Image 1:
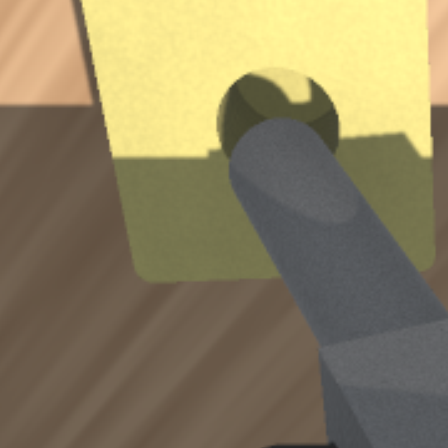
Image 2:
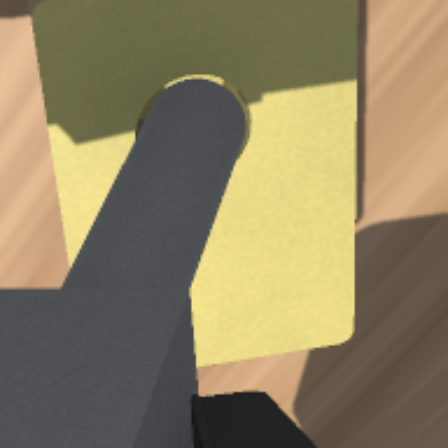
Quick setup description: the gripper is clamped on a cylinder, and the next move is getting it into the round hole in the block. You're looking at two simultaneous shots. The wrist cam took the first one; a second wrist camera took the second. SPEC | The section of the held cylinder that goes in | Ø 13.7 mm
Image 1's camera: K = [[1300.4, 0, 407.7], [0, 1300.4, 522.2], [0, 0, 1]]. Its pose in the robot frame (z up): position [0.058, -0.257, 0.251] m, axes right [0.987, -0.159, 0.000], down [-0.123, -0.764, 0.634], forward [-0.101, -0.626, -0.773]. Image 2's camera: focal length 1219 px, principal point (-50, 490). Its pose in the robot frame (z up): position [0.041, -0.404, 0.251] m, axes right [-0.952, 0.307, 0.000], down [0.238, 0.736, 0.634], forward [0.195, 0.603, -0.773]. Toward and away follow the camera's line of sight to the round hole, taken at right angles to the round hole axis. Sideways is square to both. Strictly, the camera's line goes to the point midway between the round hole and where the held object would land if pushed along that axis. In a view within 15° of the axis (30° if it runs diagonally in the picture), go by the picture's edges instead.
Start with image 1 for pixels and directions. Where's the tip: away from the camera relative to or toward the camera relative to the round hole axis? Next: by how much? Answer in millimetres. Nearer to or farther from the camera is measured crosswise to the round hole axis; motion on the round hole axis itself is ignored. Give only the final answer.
Away, 3.1 mm
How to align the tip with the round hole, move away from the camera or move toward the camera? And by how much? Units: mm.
Toward, 3.1 mm
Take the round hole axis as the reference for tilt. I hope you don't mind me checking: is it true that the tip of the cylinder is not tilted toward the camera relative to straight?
Yes
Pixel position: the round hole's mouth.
(278, 128)
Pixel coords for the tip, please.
(277, 165)
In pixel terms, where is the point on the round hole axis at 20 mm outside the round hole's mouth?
(265, 192)
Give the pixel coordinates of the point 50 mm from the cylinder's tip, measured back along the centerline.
(396, 350)
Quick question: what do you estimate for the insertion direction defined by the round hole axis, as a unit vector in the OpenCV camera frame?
[0.00, -0.63, 0.77]
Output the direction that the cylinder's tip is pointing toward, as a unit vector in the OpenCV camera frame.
[-0.33, -0.60, 0.73]
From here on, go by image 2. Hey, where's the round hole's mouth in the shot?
(193, 131)
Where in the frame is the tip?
(197, 123)
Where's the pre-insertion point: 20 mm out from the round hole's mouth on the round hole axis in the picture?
(216, 192)
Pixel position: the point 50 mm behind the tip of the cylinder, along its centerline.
(116, 312)
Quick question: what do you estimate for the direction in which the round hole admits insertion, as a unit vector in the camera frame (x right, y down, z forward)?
[0.00, -0.63, 0.77]
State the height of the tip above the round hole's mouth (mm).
4.6 mm
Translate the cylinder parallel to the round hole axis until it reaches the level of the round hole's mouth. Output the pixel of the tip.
(192, 110)
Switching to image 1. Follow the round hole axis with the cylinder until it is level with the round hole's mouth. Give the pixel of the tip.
(279, 151)
